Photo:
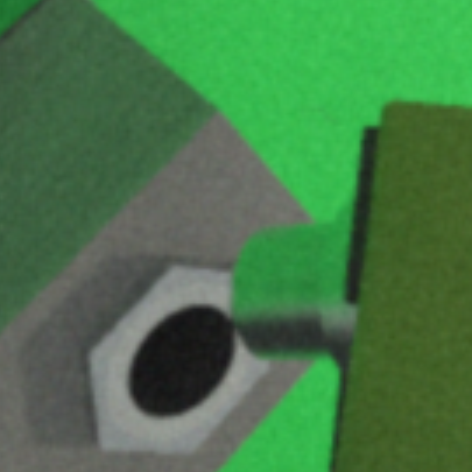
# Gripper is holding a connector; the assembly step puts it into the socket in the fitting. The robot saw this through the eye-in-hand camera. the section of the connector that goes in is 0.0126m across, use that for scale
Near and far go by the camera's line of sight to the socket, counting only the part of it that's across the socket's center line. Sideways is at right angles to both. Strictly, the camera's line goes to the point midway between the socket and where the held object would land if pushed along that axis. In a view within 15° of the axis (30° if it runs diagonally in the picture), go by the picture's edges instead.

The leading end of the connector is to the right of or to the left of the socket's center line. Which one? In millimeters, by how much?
Right, 9.5 mm

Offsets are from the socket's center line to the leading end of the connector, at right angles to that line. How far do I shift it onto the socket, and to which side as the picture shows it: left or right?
9.5 mm to the left

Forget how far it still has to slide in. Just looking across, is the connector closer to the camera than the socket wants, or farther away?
closer

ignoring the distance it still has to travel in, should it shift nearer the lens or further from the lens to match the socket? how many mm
further from the lens, 10.1 mm

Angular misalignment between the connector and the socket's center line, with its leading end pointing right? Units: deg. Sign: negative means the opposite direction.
-34
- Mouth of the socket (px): (183, 360)
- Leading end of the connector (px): (254, 293)
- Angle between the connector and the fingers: 72°
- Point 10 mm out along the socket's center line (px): (226, 410)
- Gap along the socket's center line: 12.2 mm
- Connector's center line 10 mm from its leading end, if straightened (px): (304, 342)
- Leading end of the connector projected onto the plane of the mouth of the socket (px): (199, 238)
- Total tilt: 34°
